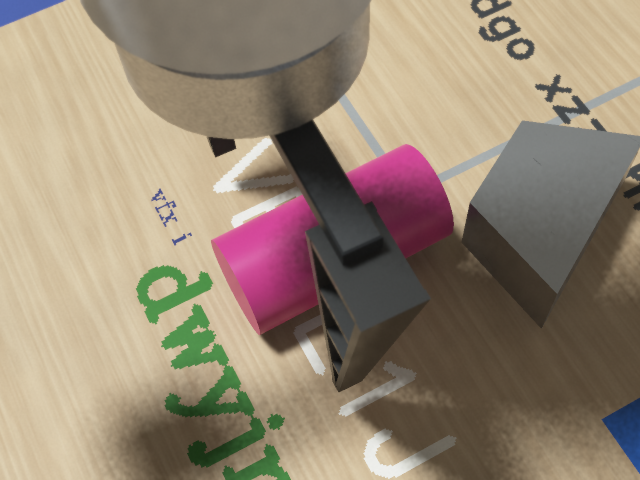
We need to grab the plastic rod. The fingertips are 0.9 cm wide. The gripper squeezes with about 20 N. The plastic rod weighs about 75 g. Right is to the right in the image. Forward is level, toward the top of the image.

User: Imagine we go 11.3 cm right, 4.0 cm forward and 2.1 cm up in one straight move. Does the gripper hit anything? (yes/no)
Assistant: no
